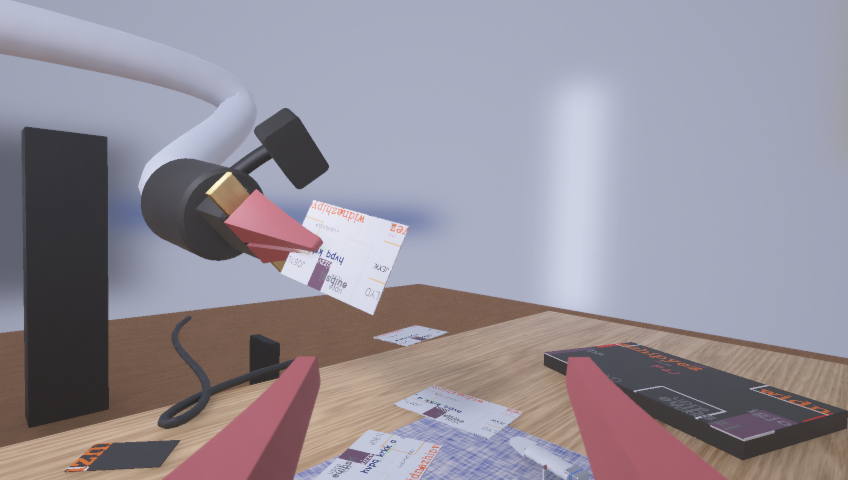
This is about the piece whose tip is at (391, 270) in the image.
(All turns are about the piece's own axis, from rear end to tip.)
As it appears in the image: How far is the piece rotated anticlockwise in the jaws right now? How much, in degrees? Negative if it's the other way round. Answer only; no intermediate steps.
21.2

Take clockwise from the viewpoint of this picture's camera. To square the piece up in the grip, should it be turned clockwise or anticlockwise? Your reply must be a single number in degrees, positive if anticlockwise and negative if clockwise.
-21.2

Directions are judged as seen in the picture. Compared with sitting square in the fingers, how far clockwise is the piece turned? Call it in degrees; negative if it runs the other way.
-21.2
